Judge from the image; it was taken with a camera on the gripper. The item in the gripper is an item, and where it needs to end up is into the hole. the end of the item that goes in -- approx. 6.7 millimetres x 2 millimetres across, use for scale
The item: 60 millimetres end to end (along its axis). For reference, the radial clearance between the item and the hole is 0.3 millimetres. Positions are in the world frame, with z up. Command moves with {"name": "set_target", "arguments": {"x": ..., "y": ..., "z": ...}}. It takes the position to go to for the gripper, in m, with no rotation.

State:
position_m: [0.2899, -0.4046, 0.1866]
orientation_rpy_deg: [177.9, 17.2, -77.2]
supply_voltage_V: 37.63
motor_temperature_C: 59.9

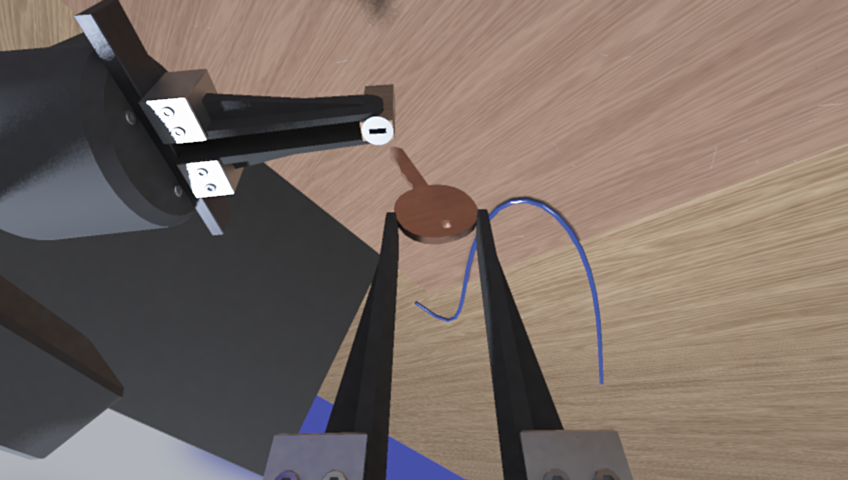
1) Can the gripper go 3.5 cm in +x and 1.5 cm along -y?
{"name": "set_target", "arguments": {"x": 0.3249, "y": -0.4196, "z": 0.1866}}
